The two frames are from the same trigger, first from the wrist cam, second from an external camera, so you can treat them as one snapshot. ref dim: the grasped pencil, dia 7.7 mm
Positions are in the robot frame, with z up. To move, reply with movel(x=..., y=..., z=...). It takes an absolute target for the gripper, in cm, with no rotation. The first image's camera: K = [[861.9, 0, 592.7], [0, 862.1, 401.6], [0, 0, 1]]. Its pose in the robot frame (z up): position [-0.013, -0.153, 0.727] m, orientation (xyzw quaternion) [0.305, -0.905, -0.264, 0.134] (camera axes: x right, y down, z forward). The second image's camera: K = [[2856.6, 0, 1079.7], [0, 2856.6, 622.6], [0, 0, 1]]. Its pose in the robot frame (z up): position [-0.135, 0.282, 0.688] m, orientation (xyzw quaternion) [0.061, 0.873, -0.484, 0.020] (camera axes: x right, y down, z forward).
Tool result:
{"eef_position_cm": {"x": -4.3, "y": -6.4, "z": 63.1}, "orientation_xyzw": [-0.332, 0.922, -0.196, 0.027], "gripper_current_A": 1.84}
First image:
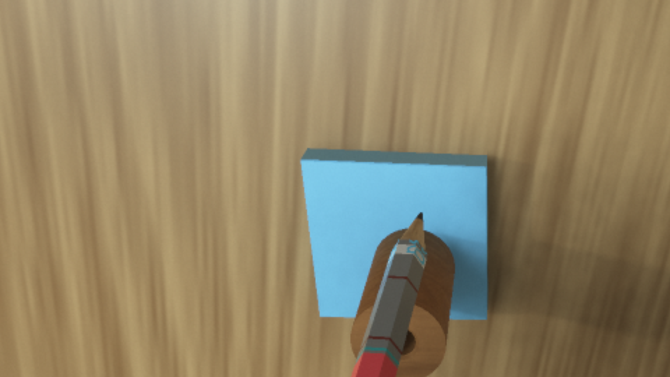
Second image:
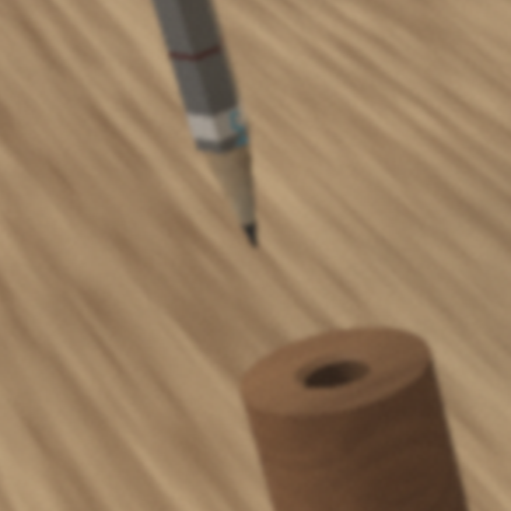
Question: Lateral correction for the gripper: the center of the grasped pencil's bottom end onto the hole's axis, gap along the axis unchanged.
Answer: movel(x=-5.8, y=-3.0, z=63.1)

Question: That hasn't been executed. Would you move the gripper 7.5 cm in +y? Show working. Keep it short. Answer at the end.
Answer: Now at {"x": -4.3, "y": -6.4, "z": 63.1}
Move by {"x": 0.0, "y": 7.5, "z": 0.0}
x: -4.3 + 0.0 = -4.3
y: -6.4 + 7.5 = 1.1
z: 63.1 + 0.0 = 63.1
So: movel(x=-4.3, y=1.1, z=63.1)
